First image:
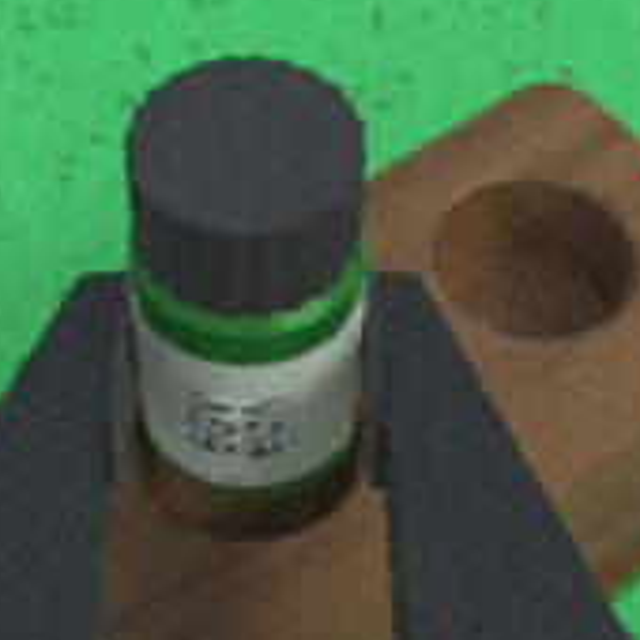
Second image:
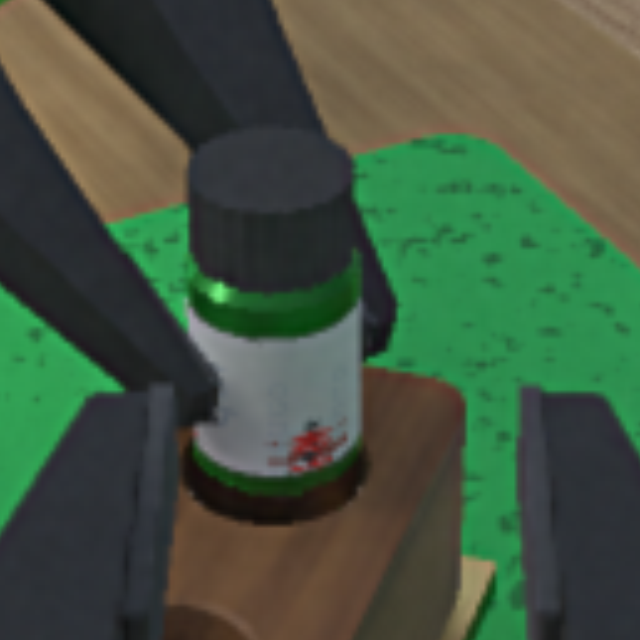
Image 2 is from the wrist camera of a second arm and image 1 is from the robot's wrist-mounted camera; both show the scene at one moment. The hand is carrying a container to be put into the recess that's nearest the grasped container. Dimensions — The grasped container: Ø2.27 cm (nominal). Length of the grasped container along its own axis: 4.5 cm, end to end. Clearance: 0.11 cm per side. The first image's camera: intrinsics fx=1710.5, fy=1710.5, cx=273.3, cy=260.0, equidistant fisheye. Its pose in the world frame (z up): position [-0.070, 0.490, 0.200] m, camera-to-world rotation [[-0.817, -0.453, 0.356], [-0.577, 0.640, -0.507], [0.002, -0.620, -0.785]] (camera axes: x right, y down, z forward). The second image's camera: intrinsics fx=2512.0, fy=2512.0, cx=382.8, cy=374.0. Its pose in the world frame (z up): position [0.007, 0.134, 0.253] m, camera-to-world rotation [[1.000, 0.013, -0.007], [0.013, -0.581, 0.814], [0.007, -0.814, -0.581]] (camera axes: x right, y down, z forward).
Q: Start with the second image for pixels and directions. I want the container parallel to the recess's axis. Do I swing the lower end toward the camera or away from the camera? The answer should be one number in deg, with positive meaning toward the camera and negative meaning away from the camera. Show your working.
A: If it were straight, the container would be seen about 53° from end-on
It's seen about 53° from end-on
Its back end leans 53 - 53 = 0°
=> 0
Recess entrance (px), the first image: [250, 438]
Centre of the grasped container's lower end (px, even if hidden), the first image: [250, 420]
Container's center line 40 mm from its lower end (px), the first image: [245, 179]
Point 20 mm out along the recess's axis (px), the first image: [248, 331]
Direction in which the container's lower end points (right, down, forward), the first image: [0.00, 0.62, 0.79]
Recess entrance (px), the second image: [274, 464]
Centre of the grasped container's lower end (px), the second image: [276, 453]
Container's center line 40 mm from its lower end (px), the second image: [271, 204]
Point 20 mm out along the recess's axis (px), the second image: [271, 345]
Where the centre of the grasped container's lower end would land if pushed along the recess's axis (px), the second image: [277, 467]
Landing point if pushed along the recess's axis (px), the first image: [250, 432]
